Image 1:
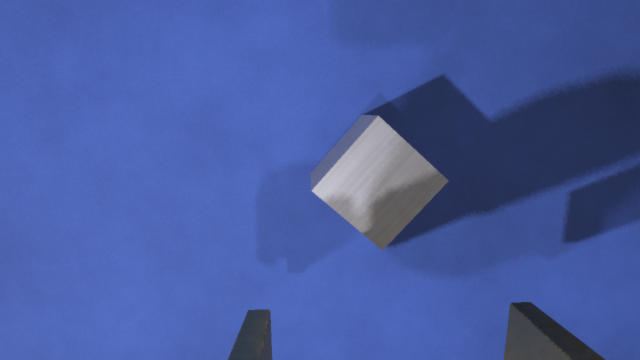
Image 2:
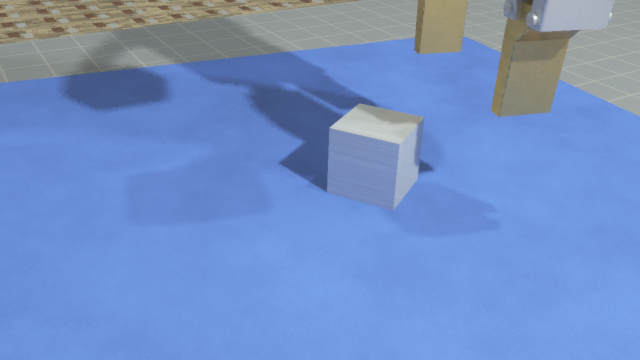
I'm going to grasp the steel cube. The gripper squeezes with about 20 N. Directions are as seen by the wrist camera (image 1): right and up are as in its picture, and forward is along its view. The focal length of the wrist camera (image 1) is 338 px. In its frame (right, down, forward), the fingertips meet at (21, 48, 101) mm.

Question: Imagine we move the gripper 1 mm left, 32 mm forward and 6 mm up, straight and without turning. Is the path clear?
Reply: Yes

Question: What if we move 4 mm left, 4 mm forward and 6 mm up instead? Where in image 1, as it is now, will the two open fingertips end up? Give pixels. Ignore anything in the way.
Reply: (259, 317) and (485, 311)

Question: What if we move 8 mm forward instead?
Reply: (275, 330) and (492, 324)

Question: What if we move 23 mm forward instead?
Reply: (280, 313) and (472, 307)
